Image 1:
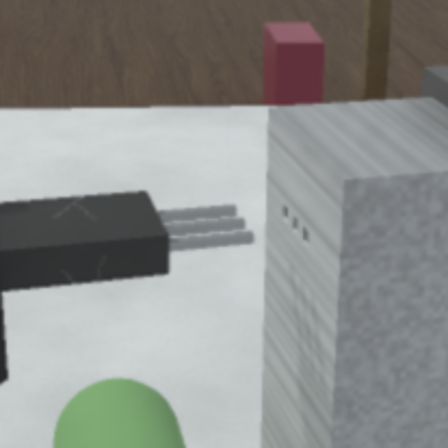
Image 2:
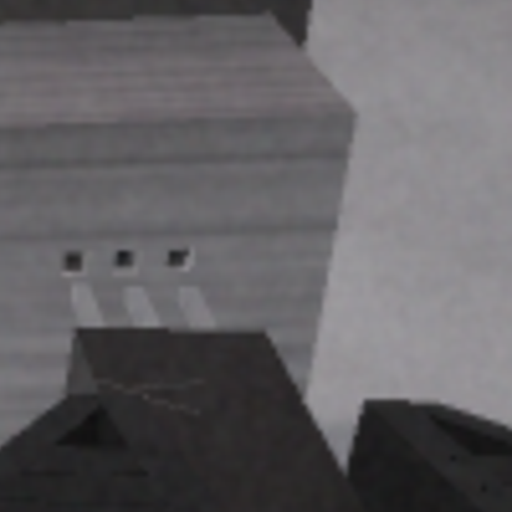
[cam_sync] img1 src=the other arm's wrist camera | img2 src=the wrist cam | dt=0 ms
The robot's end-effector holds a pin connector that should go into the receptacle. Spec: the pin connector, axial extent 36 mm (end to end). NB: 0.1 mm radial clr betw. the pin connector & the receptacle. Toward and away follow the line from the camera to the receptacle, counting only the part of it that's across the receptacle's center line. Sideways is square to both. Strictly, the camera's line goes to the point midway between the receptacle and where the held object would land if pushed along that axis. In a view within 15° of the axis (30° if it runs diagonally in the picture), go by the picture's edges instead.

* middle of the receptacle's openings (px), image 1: (295, 224)
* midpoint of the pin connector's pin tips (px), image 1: (244, 223)
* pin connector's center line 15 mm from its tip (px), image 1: (103, 236)
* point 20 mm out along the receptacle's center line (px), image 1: (110, 242)
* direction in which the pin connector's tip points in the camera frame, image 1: [0.94, -0.09, 0.34]
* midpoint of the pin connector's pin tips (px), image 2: (133, 292)
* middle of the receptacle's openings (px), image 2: (126, 261)
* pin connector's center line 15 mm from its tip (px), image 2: (183, 406)
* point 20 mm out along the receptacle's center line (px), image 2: (198, 406)
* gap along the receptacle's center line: 6 mm
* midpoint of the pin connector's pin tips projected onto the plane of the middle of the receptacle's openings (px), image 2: (115, 257)
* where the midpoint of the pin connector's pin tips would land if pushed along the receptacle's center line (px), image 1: (293, 218)
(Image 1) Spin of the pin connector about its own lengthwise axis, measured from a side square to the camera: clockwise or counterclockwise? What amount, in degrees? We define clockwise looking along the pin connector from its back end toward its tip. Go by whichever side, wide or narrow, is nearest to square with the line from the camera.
clockwise, 26 degrees
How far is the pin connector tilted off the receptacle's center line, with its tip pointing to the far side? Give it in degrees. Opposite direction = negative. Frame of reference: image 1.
-1
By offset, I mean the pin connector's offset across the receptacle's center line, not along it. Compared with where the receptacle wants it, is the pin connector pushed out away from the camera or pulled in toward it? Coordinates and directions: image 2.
Pulled in
